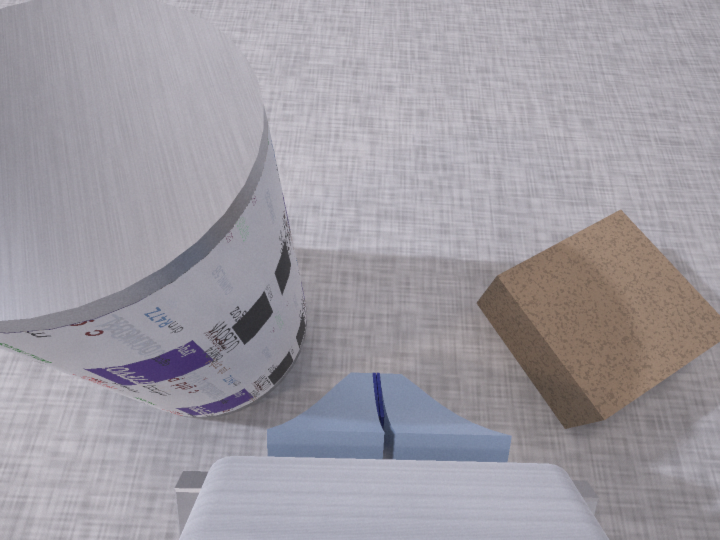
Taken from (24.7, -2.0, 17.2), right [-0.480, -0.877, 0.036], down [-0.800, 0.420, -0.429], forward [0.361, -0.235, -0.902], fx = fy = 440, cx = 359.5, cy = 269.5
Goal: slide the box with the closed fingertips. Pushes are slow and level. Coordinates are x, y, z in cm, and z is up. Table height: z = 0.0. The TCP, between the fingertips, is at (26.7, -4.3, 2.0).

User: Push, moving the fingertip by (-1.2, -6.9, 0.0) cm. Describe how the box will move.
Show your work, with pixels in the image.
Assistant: The push goes from (375, 388) to (554, 326).
In the image, it goes mostly right.
The center of mass is at (593, 315). Projected to the push's height, it's at (602, 310).
The push's line passes through the center of mass.
Pushing right, through the center of mass, slides it with almost no turn.
Answer: It slides along with almost no turn.

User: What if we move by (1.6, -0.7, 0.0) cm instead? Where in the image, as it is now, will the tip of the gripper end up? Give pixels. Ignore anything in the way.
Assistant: (370, 339)
